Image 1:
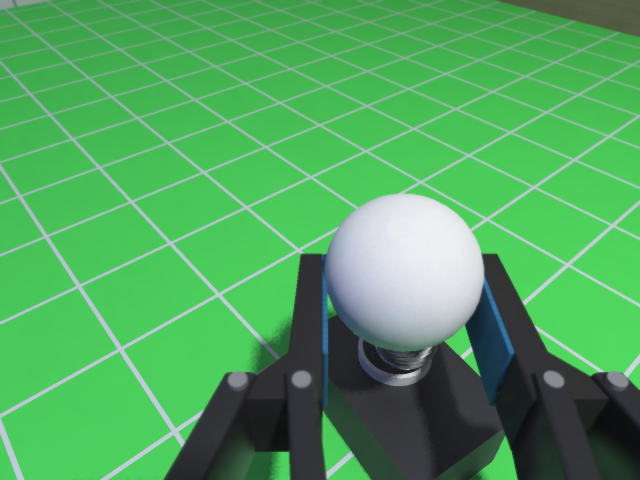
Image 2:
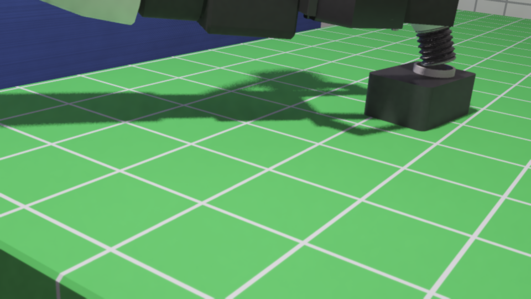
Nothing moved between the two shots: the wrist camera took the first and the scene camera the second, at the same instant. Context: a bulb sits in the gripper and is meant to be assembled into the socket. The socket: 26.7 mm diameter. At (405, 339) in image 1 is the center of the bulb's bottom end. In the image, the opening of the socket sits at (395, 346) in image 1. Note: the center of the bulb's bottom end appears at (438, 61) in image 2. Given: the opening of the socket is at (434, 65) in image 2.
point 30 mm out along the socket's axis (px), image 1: (403, 295)
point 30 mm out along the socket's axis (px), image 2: (441, 24)

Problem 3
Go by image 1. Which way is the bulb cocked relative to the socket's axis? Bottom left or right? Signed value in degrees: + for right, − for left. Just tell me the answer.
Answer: 5

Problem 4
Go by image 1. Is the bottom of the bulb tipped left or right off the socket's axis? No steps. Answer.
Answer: right

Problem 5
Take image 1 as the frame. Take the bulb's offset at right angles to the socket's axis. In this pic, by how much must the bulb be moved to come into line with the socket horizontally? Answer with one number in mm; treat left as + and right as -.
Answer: +3.5 mm
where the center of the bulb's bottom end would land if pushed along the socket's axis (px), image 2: (437, 67)
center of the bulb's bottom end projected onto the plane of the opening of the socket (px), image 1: (404, 345)
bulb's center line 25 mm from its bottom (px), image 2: (433, 27)

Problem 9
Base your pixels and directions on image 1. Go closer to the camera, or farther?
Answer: Closer.
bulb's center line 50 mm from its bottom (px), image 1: (402, 280)
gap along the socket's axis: 3.8 mm

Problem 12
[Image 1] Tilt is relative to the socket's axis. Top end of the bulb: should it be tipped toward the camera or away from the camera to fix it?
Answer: away

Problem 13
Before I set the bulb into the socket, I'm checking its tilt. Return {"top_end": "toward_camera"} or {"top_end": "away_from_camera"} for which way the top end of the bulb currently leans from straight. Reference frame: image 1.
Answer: {"top_end": "toward_camera"}

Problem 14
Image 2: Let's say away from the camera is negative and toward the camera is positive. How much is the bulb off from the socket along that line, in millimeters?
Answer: +2.9 mm

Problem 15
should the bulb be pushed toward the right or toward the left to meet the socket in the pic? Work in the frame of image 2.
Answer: toward the left

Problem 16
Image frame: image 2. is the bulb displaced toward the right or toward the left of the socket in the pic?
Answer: toward the right
